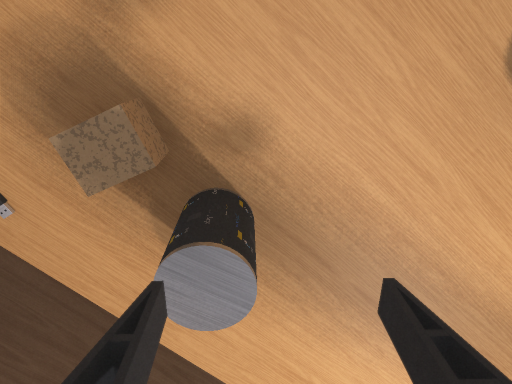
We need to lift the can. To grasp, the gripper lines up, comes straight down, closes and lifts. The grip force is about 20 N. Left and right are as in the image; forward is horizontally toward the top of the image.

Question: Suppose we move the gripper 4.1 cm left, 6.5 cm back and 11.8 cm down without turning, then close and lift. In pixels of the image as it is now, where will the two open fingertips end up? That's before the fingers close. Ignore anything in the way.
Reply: (154, 267) and (263, 266)

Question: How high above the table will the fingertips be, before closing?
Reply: 8.1 cm

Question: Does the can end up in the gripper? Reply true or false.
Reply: true
